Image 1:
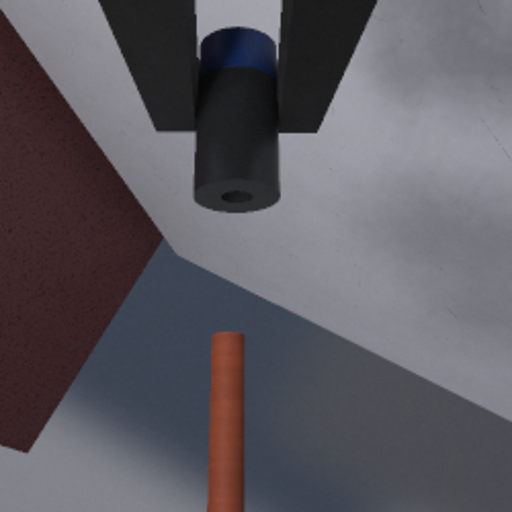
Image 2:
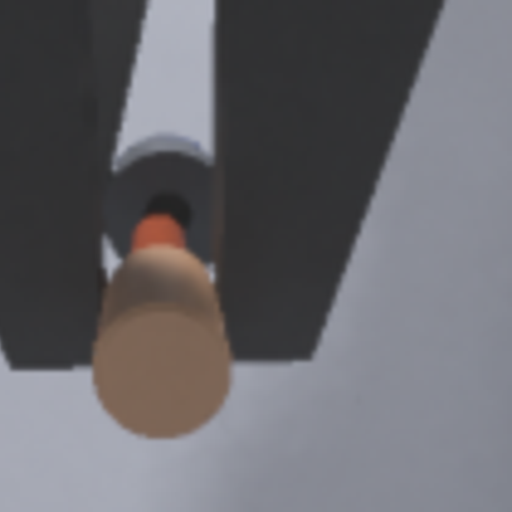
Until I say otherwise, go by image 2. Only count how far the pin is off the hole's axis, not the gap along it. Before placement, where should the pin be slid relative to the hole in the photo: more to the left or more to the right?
It should be slid more to the right.

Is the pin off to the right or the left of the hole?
It's off to the left.
